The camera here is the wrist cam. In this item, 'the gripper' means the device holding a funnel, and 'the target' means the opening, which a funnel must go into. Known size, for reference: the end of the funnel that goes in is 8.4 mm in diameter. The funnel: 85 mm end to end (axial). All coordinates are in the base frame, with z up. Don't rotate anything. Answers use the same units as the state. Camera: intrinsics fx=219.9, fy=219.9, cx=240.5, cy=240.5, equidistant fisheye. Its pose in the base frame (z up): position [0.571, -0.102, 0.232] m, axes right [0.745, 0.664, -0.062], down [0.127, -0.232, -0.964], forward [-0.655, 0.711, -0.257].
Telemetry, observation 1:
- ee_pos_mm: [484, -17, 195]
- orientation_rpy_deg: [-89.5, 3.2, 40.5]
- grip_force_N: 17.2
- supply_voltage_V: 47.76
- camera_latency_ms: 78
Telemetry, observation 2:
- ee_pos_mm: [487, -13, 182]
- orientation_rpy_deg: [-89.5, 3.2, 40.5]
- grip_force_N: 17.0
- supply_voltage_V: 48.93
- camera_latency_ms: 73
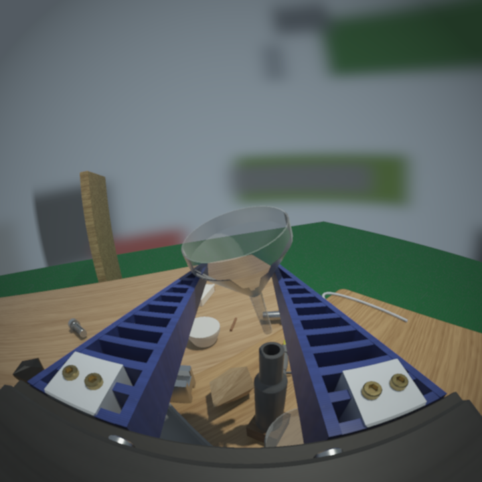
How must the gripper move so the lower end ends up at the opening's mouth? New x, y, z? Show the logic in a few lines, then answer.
Now at [487, -13, 182]
Move by [13, -14, -1]
x: 487 + 13 = 500
y: -13 - 14 = -27
z: 182 - 1 = 181
=> [500, -27, 181]

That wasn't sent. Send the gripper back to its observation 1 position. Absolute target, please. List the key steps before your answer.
Now at [487, -13, 182]
Move by [-3, -4, 13]
x: 487 - 3 = 484
y: -13 - 4 = -17
z: 182 + 13 = 195
=> [484, -17, 195]
